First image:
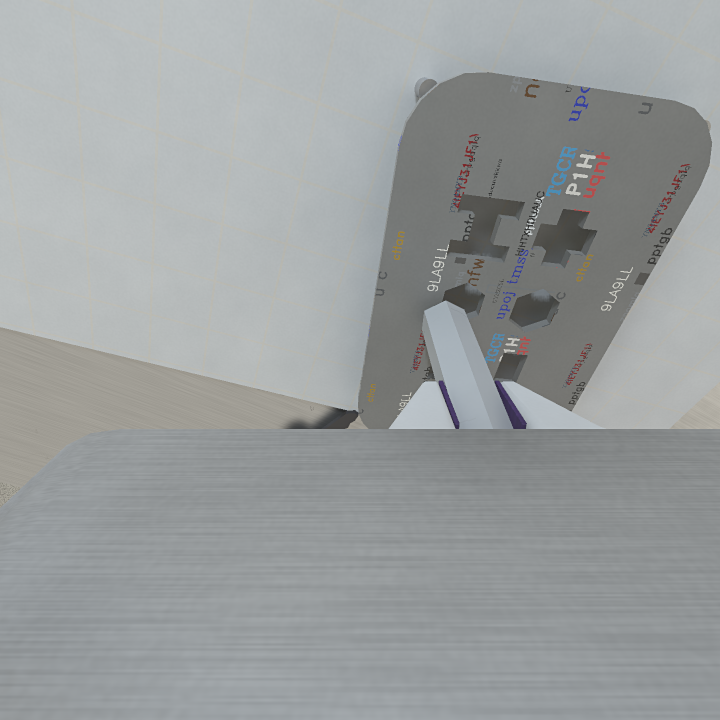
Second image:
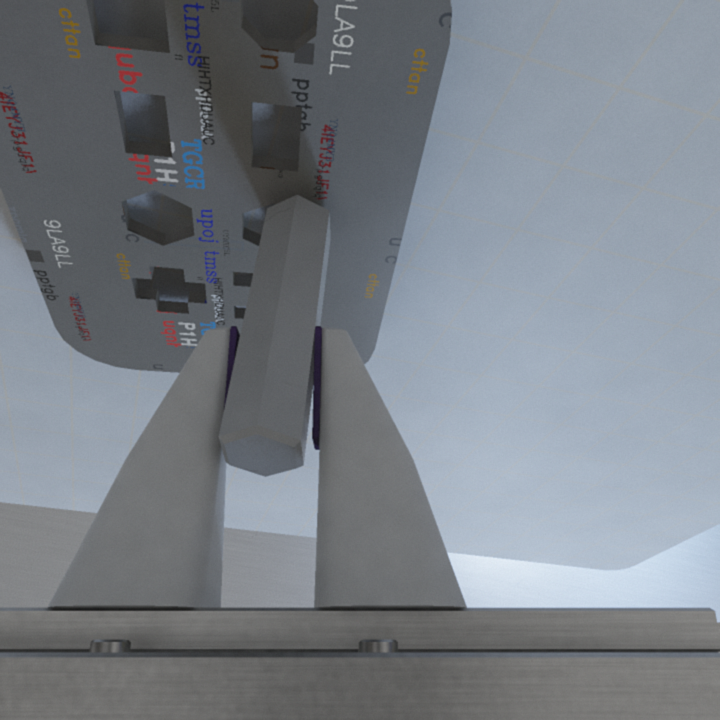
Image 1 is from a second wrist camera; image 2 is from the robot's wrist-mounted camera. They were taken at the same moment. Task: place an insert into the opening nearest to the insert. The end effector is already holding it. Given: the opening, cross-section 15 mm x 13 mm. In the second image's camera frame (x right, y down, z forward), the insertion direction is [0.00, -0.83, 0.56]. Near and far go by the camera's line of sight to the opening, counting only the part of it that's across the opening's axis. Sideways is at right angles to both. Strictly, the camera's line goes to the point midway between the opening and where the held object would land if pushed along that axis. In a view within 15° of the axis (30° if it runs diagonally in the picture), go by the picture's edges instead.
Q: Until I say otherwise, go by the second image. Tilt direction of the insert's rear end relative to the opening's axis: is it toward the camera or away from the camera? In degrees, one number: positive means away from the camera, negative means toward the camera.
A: -5

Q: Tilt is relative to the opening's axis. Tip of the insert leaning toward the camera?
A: No

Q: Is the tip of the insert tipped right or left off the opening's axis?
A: Right

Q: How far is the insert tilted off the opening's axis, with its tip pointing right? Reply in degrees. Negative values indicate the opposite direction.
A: 4

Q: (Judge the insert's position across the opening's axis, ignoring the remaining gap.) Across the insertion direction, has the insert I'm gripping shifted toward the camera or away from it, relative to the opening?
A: It has shifted toward the camera.

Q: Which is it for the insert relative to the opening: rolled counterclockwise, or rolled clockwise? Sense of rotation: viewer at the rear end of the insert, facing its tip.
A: Counterclockwise

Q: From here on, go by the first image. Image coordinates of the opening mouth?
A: [462, 303]

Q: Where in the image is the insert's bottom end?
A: [442, 317]

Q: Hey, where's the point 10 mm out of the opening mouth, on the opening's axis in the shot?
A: [468, 319]

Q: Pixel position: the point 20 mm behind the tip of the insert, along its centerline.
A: [455, 358]

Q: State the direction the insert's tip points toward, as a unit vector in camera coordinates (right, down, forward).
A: [-0.05, -0.67, 0.74]

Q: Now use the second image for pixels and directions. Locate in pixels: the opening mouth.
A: [272, 229]

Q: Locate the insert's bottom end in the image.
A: [299, 220]

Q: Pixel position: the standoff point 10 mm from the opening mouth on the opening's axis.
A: [269, 264]

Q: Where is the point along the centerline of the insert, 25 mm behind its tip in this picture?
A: [285, 306]

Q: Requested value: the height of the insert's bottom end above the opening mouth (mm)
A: 2

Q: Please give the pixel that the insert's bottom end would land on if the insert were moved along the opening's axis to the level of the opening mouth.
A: [300, 214]

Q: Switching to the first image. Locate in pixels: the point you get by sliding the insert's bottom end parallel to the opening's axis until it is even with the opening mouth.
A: [441, 315]

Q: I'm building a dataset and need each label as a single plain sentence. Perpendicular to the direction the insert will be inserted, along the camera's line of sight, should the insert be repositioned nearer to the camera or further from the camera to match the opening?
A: It should be repositioned nearer to the camera.

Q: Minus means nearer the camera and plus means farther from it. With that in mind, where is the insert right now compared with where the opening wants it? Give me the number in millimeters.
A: +1 mm
